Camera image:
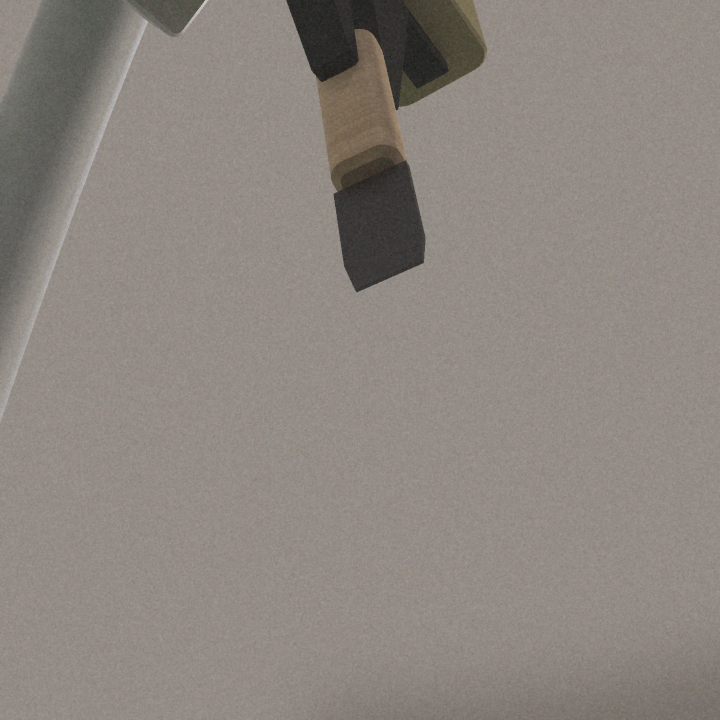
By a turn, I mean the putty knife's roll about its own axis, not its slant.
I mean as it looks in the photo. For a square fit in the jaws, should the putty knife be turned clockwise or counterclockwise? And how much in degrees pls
counterclockwise, 6°
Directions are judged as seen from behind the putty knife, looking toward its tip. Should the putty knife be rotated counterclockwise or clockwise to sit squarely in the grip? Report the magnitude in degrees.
clockwise, 6°
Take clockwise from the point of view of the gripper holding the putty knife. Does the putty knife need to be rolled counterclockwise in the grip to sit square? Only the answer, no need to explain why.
no
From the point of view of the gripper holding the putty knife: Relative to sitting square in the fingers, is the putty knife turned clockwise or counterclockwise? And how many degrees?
counterclockwise, 6°
